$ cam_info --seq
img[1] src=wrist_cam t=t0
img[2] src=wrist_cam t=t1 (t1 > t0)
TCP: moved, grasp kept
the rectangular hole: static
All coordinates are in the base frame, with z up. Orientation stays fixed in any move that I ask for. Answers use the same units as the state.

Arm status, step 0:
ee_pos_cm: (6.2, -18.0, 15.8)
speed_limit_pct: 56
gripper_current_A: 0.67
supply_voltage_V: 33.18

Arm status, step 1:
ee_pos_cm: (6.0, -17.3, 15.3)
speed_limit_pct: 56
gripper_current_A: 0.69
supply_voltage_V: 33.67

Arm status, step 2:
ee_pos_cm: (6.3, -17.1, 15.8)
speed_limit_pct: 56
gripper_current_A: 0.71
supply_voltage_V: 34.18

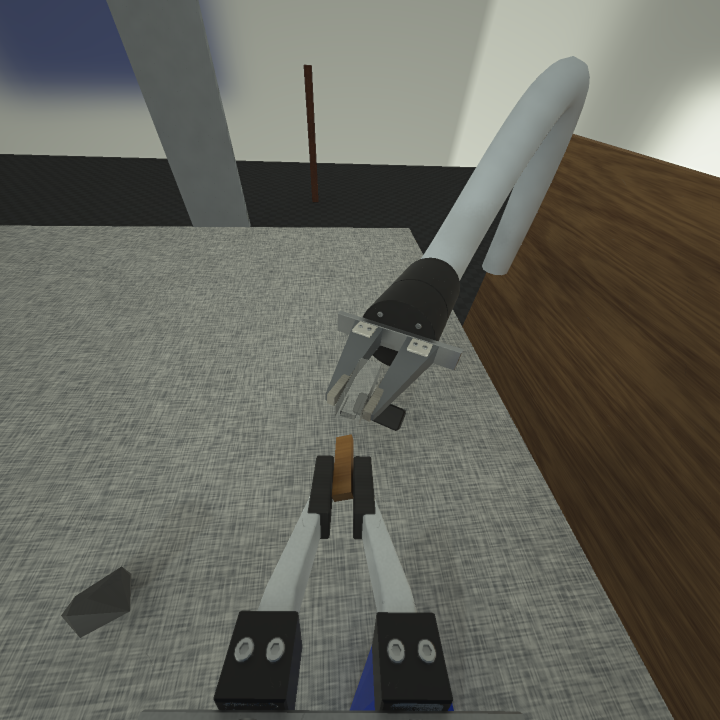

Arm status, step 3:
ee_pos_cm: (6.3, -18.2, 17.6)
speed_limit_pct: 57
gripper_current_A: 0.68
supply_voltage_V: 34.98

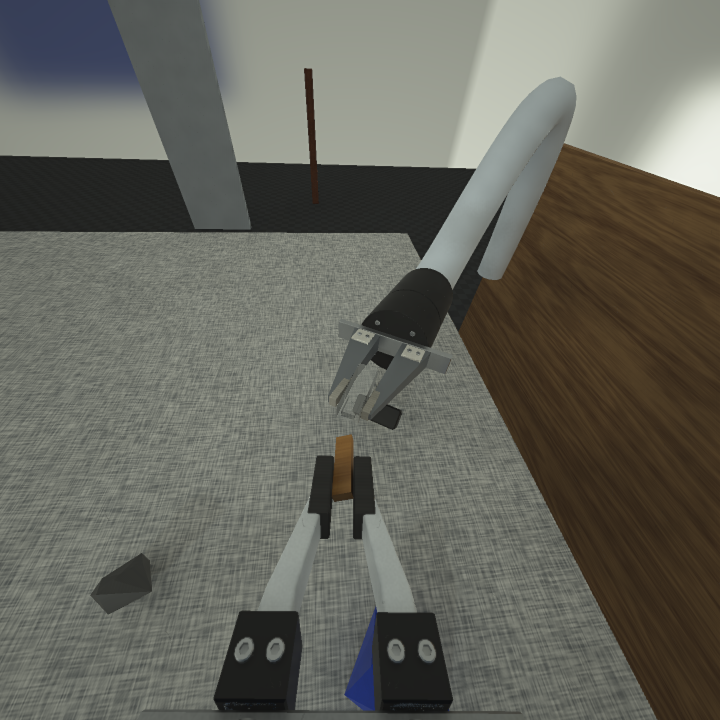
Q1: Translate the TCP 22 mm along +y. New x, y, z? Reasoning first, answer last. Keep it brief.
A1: Now at (6.3, -18.2, 17.6)
Move by (0.0, 2.2, 0.0)
x: 6.3 + 0.0 = 6.3
y: -18.2 + 2.2 = -16.0
z: 17.6 + 0.0 = 17.6
So: (6.3, -16.0, 17.6)
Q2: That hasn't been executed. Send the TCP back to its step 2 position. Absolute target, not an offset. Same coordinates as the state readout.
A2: (6.3, -17.1, 15.8)
